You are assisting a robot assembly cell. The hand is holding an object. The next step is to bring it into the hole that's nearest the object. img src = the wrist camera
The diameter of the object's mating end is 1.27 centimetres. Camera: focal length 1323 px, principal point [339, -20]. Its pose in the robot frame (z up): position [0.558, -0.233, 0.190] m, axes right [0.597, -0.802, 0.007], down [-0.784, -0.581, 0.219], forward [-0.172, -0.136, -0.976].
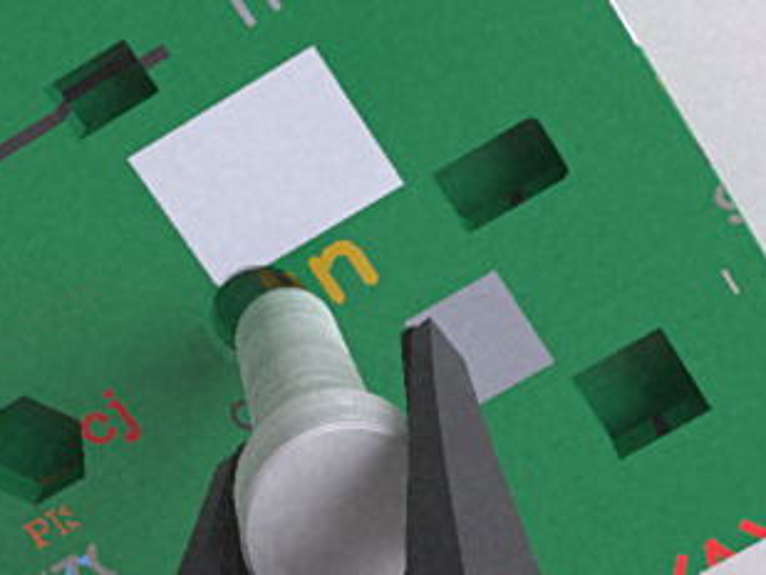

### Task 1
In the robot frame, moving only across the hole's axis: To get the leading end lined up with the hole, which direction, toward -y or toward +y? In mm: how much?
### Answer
1.7 mm +y

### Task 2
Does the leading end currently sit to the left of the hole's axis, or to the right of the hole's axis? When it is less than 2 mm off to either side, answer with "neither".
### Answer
right

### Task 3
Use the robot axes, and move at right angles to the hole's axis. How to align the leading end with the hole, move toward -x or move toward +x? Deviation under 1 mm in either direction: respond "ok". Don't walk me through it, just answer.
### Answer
-x

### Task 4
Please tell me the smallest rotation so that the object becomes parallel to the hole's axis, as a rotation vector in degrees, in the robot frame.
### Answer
[0, -13, 0]

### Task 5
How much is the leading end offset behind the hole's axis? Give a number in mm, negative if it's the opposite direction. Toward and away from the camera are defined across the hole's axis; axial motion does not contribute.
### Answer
-3.0

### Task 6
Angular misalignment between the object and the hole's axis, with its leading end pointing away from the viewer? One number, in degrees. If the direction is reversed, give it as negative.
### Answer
11

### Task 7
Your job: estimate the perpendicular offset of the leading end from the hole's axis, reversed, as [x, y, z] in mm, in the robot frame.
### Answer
[-4.5, 1.7, 0.0]

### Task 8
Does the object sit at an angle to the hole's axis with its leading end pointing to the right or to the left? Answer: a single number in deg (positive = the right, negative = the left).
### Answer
-7

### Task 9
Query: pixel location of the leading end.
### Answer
[286, 338]

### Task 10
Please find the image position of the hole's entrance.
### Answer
[259, 316]

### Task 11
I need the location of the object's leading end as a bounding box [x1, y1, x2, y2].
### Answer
[235, 288, 336, 387]

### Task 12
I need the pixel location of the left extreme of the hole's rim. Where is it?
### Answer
[210, 312]

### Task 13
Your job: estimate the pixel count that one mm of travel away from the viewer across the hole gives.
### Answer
6.9

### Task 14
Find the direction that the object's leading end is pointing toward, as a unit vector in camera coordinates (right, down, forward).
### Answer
[-0.14, -0.05, 0.99]

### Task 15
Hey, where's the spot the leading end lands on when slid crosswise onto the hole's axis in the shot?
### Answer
[254, 357]

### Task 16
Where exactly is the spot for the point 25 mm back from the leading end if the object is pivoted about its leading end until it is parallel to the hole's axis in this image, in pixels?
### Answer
[278, 451]

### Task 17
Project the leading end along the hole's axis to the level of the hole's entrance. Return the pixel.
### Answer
[288, 298]
